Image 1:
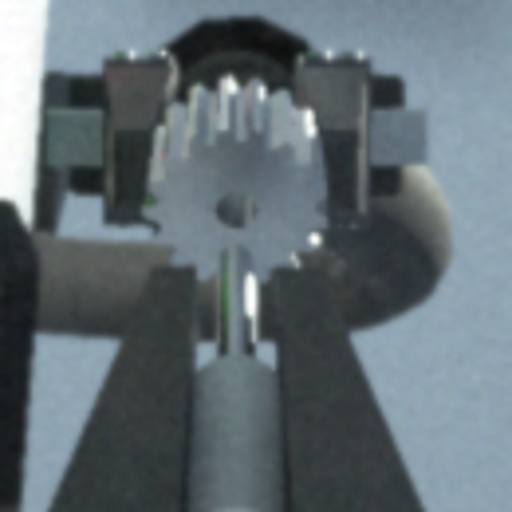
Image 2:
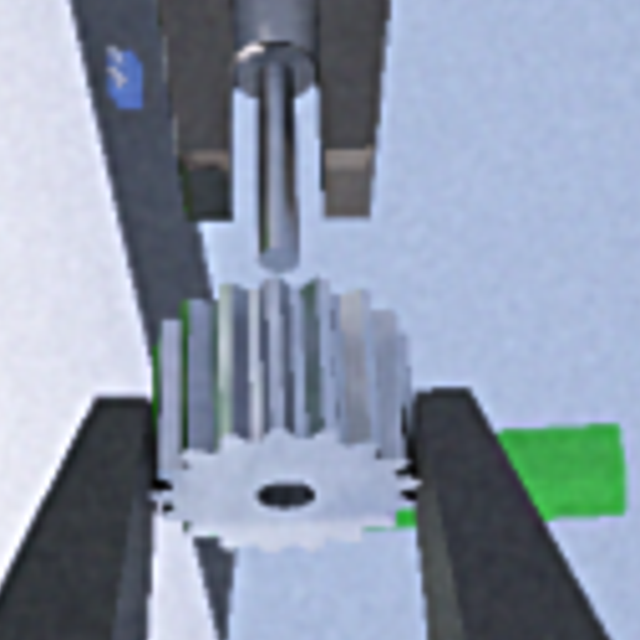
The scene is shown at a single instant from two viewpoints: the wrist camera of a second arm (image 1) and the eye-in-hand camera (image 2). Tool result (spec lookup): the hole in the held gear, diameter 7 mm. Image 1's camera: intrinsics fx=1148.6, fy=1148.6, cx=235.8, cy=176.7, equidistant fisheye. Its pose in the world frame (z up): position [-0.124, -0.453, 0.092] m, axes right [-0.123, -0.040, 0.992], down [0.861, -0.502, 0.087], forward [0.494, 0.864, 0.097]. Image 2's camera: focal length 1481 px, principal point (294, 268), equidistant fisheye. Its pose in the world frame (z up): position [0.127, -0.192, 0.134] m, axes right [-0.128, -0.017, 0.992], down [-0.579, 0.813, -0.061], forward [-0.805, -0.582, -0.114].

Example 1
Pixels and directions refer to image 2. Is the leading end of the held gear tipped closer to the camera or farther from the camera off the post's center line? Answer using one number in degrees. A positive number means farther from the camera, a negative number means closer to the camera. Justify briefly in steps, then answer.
If it were straight, the held gear would be seen about 57° from end-on
It's seen about 57° from end-on
Its back end leans 57 - 57 = 0°
Answer: 0

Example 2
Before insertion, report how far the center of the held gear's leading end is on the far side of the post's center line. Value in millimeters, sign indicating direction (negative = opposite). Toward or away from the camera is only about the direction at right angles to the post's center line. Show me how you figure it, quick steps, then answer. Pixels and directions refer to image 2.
Image 2: leading end at (280, 349), post at (278, 260)
Image 1: leading end at (236, 210), post at (236, 259)
Let g be the gap along the axis, d the offset away from image 2's camera, and s the offset to the right in image 2
s ≈ 0.0 mm
In image 2 it looks 10.7 mm out along the axis: 0.81 g + 0.59 d = 10.7
In image 1 it looks 8.1 mm out along the axis: 0.56 g + 0.83 d = 8.1
Solving: g = 12.0 mm, d = 1.7 mm
Answer: 1.7

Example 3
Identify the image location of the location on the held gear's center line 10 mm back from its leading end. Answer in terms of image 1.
(236, 180)

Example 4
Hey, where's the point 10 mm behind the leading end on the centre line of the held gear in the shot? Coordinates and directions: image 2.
(283, 421)

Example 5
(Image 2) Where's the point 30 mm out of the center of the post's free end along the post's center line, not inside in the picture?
(283, 474)

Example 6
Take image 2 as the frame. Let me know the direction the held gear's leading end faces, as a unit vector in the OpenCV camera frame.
[-0.03, -0.81, 0.58]

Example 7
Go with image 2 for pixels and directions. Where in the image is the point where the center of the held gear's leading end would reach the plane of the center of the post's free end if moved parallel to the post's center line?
(279, 268)

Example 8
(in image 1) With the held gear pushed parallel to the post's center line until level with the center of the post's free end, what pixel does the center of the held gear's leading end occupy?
(236, 250)
